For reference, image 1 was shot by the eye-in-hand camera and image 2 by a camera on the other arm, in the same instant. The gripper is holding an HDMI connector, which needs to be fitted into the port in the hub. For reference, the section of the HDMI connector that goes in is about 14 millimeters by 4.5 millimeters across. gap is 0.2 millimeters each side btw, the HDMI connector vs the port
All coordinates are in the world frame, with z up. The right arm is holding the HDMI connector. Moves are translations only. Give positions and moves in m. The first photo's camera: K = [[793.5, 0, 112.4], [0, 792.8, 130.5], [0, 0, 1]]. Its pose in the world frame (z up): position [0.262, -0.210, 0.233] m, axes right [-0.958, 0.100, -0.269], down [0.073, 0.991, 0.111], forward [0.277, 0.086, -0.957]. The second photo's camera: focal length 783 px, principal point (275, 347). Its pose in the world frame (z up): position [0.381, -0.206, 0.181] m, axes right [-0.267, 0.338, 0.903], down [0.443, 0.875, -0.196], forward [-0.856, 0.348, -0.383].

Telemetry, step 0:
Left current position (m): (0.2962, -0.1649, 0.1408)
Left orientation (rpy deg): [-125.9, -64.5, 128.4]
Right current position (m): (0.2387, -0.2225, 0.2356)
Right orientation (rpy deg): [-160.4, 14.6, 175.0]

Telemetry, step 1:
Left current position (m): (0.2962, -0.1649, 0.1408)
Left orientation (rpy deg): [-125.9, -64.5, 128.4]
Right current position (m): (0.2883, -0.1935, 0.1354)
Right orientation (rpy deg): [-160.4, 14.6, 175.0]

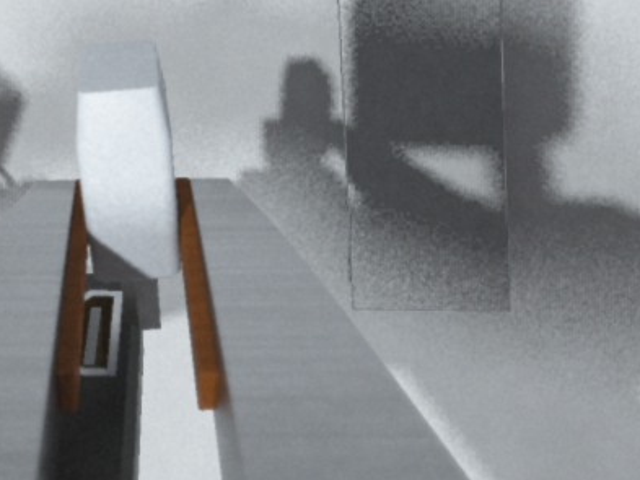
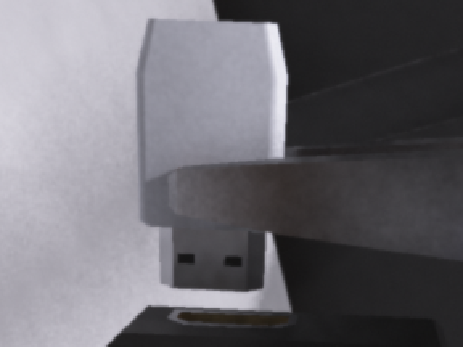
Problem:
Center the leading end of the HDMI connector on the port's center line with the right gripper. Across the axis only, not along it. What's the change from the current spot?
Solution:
(0.0056, 0.0007, 0.0048)

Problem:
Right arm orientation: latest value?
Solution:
[-160.4, 14.6, 175.0]
